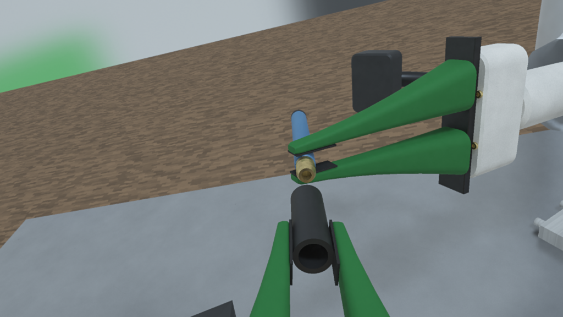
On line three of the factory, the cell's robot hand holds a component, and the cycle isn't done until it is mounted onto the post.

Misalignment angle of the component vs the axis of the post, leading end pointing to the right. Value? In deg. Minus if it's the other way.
0.0
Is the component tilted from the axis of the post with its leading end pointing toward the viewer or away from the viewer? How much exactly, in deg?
0.0°
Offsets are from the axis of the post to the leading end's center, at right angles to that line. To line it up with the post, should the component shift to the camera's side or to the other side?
the camera's side
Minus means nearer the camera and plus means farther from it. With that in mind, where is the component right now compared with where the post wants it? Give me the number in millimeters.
+4 mm
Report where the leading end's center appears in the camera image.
[306, 199]
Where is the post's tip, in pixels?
[306, 175]
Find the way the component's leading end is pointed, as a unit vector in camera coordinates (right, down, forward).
[0.01, -0.36, 0.93]
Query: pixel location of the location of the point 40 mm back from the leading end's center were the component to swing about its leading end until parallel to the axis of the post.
[312, 249]
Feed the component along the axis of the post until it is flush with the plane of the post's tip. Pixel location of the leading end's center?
[304, 182]
